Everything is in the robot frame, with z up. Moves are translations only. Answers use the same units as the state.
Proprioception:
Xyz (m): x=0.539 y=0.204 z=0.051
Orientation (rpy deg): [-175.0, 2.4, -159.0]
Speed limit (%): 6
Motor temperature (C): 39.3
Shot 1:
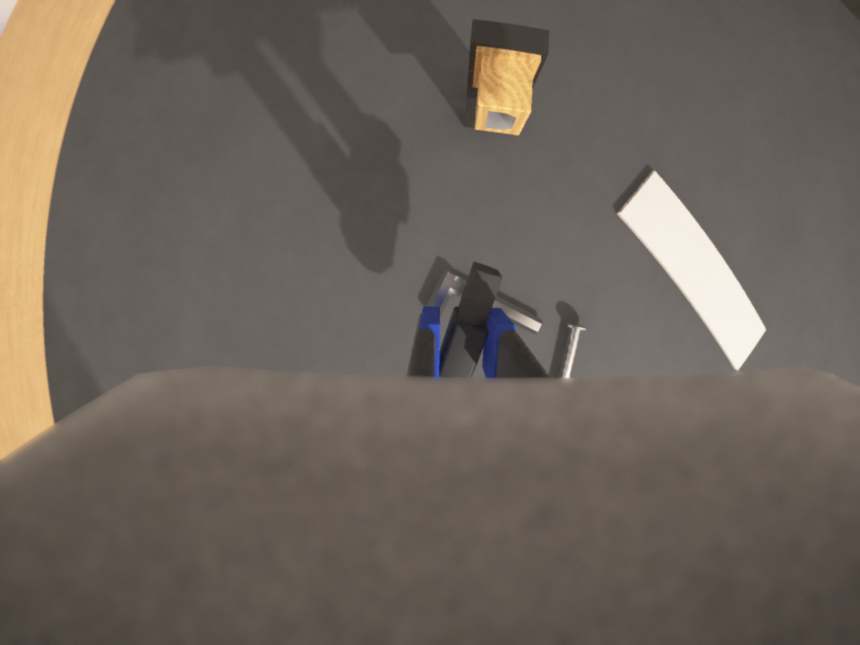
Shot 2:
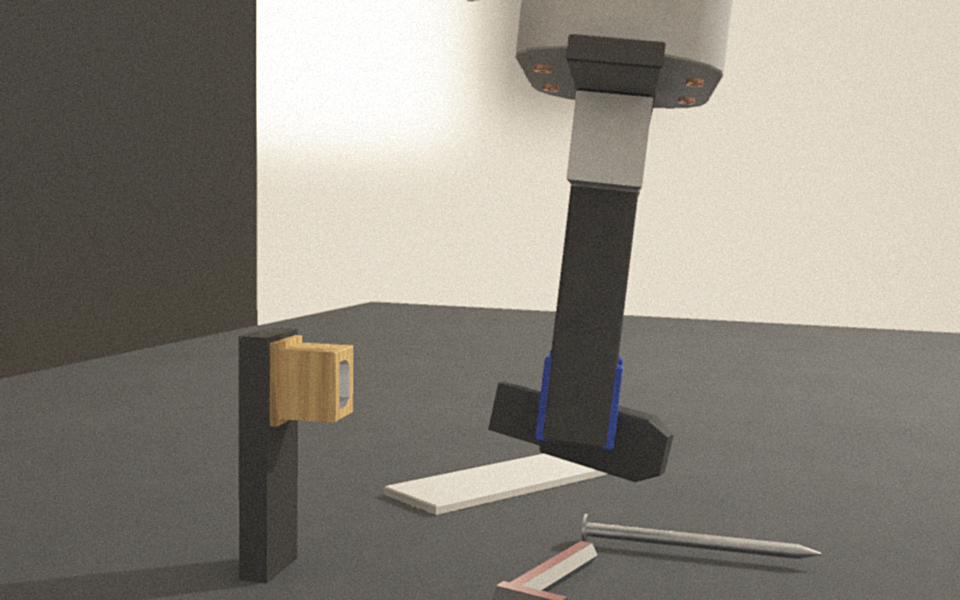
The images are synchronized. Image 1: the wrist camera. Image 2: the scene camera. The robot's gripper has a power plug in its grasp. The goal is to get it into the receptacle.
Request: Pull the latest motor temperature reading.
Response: 39.3 C
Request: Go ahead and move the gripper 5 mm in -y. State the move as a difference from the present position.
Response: x=0.000 y=-0.005 z=0.000
